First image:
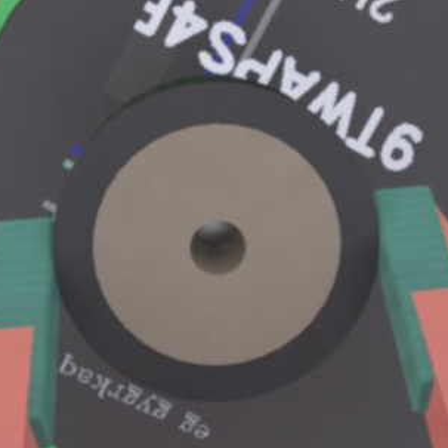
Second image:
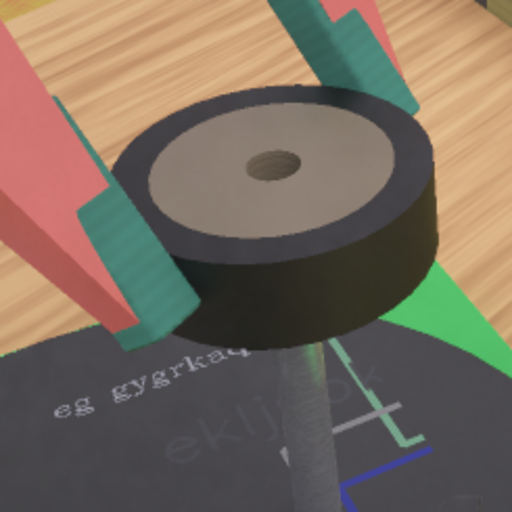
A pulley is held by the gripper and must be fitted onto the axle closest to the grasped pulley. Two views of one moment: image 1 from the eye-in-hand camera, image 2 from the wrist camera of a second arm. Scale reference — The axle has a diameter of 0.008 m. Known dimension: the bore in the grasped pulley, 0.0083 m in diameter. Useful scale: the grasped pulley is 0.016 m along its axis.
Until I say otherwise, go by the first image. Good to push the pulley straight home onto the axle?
Yes. It's lined up and straight, so push it straight on.
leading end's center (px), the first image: [213, 223]
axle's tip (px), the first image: [213, 223]
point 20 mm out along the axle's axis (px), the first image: [219, 254]
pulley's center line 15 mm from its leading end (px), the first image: [217, 246]
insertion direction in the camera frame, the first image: [-0.08, -0.21, 0.97]
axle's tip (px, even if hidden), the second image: [284, 251]
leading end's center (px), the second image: [284, 250]
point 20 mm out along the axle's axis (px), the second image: [270, 142]
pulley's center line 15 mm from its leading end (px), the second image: [273, 169]
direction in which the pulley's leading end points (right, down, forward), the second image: [0.00, 0.86, 0.52]
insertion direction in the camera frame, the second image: [0.00, 0.86, 0.52]
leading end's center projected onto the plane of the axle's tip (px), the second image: [284, 251]
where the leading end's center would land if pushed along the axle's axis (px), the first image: [213, 223]
